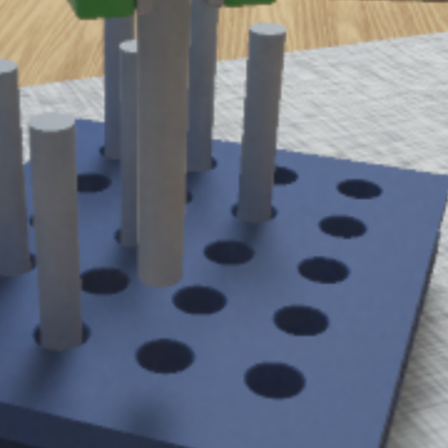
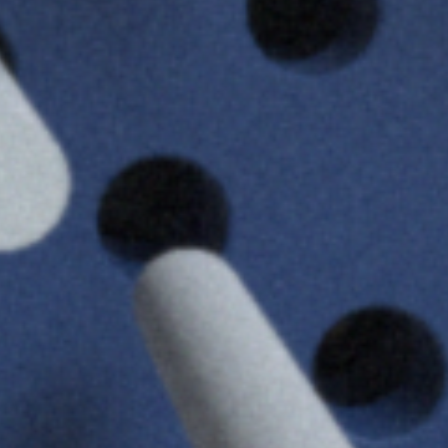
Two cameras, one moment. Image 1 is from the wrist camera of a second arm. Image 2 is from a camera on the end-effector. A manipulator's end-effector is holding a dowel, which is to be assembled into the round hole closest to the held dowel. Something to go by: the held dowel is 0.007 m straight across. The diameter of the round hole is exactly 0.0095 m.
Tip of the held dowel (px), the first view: (160, 274)
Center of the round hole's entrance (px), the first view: (164, 355)
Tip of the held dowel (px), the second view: (188, 304)
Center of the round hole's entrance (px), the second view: (163, 223)
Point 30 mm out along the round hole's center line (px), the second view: (261, 345)
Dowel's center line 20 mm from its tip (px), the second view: (255, 424)
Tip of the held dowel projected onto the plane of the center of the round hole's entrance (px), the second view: (143, 242)
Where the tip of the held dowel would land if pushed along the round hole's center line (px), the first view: (158, 361)

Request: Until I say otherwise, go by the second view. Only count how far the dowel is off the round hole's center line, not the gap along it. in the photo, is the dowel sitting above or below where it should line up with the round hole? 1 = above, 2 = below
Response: 2

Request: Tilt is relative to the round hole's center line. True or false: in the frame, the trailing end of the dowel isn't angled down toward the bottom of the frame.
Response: False

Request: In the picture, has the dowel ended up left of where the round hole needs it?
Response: Yes

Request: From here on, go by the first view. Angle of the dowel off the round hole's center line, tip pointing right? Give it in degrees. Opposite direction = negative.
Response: 0
